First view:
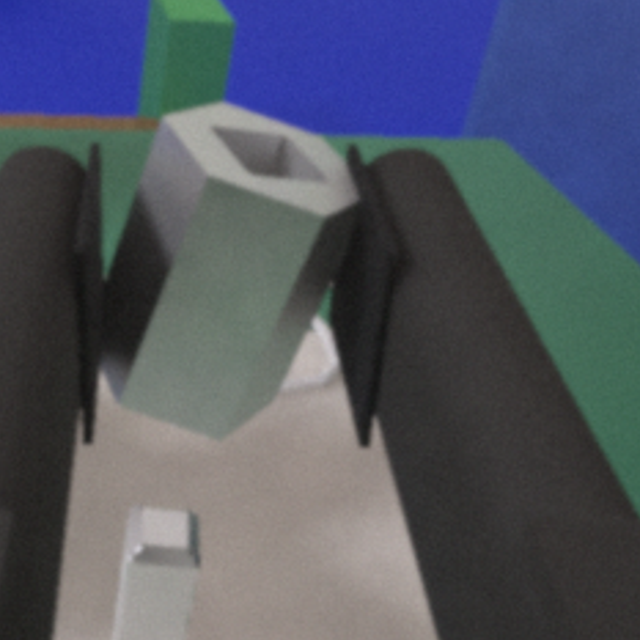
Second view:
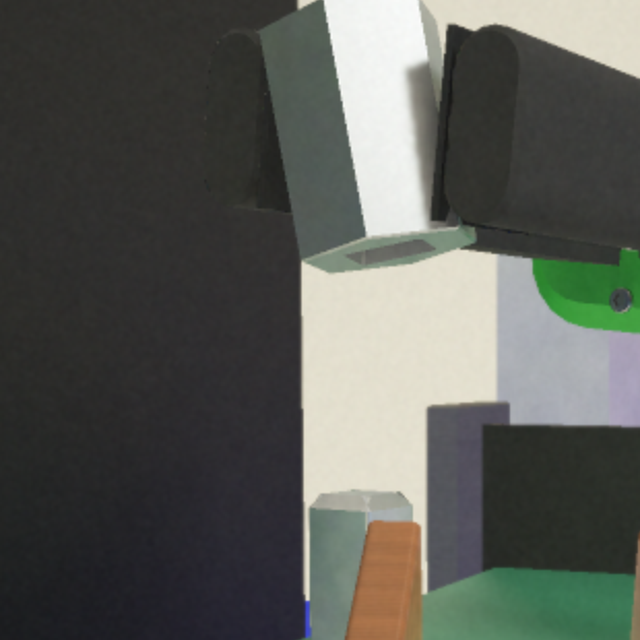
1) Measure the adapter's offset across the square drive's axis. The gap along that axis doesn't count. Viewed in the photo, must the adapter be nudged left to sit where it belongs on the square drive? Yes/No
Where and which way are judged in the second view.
Yes
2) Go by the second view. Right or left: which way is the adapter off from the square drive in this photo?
It's off to the right.
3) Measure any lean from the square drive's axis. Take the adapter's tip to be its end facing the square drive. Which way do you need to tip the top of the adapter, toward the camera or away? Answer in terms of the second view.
toward
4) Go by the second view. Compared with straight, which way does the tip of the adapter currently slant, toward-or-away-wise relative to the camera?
Toward the camera
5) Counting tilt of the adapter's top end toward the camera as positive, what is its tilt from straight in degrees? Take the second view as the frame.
-6°
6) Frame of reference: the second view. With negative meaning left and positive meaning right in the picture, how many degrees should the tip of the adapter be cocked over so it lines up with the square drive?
-10°
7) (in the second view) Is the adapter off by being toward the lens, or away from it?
Away from the lens, 2.1 mm.
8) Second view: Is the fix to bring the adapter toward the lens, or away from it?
Toward the lens, 2.1 mm.
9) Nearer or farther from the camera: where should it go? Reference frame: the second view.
nearer
